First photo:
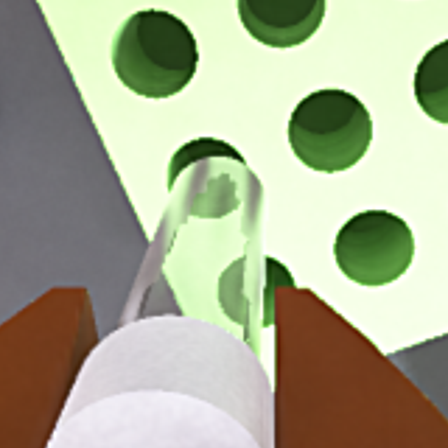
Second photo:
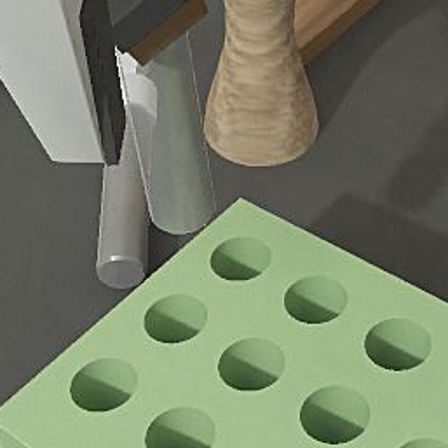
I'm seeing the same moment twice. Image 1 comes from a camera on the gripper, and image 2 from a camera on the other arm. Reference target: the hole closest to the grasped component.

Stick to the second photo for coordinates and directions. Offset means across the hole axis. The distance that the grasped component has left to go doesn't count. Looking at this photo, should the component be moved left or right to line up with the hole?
It should be moved left.
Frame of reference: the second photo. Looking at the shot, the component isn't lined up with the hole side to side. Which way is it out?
Right
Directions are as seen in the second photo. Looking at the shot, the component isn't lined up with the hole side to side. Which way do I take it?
Left
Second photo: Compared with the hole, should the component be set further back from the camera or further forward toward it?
Further back
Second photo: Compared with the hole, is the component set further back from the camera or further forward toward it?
Further forward
